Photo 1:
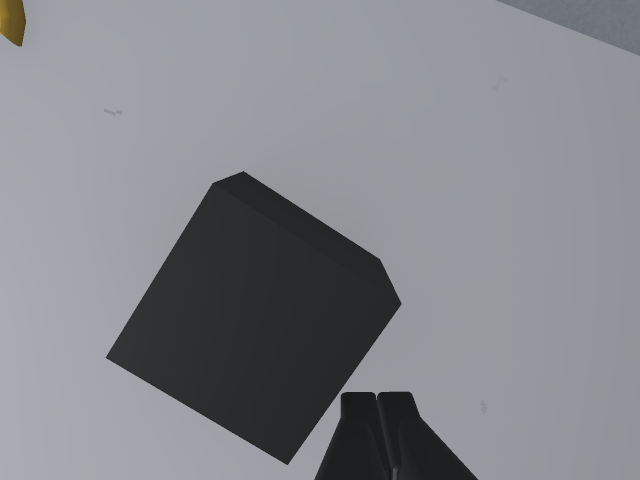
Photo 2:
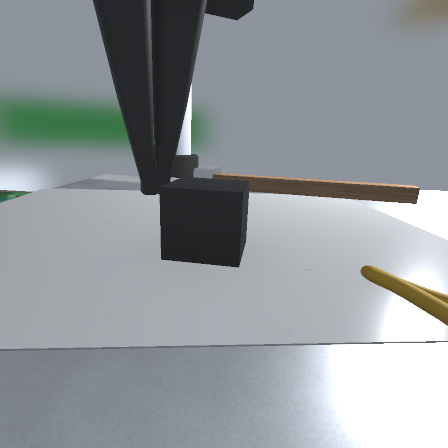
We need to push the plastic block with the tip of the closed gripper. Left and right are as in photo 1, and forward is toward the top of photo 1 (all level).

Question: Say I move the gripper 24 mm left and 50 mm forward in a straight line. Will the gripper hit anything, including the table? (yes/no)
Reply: yes
